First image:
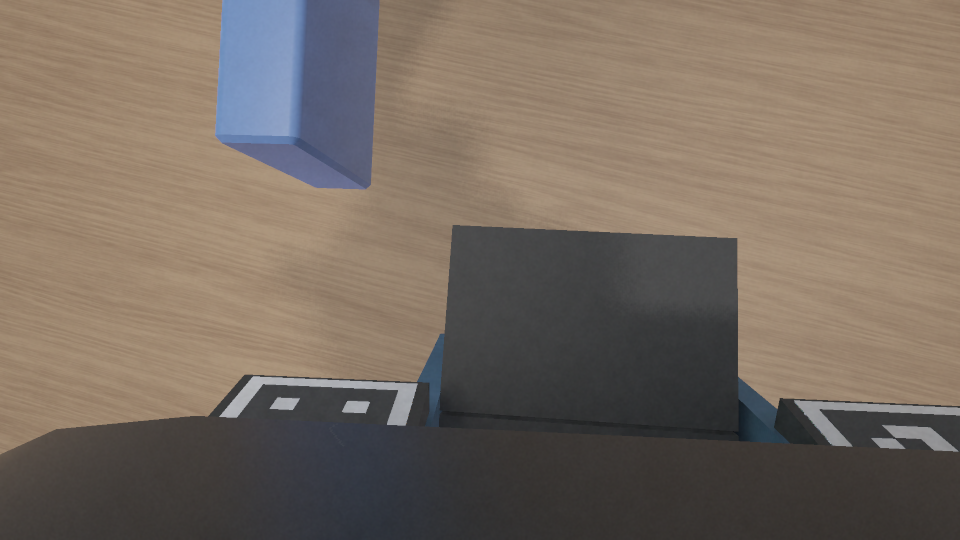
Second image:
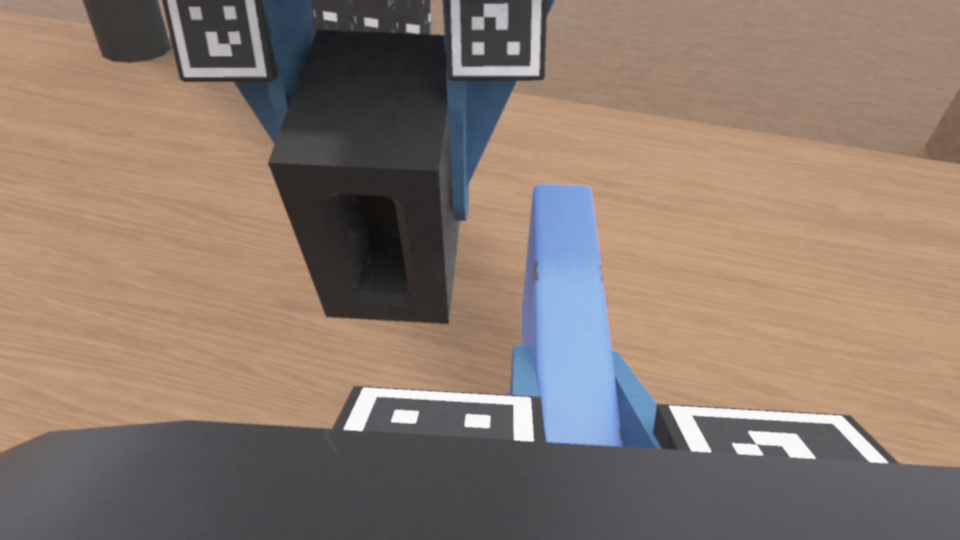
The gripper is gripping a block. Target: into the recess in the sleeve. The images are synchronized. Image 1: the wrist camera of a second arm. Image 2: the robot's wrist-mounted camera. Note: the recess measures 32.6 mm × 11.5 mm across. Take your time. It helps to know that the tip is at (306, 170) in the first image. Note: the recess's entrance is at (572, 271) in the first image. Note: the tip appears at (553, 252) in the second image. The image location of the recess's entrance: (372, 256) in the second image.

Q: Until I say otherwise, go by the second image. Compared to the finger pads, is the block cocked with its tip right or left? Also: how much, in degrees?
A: Left, 1°
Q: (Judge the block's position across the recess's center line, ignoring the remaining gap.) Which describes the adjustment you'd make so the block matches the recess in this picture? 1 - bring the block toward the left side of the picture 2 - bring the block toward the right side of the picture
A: 1
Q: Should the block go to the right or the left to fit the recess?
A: It should go to the left.
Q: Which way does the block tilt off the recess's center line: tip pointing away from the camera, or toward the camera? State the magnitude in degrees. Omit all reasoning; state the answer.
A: Away, 8°
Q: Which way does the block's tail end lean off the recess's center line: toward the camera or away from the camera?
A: Toward
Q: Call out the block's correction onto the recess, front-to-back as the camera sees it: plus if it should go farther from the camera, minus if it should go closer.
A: +18.5 mm
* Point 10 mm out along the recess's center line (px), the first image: (575, 204)
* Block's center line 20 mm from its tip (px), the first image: (314, 13)
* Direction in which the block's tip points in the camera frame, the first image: [-0.04, 1.00, -0.03]
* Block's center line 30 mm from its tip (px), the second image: (560, 403)
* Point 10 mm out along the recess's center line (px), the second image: (364, 297)
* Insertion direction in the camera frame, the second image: [0.06, -0.81, 0.58]
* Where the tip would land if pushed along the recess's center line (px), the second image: (552, 214)
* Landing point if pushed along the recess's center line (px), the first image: (299, 236)
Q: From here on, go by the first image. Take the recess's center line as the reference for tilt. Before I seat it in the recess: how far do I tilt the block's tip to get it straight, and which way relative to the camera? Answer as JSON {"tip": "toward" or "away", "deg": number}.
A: {"tip": "toward", "deg": 8}
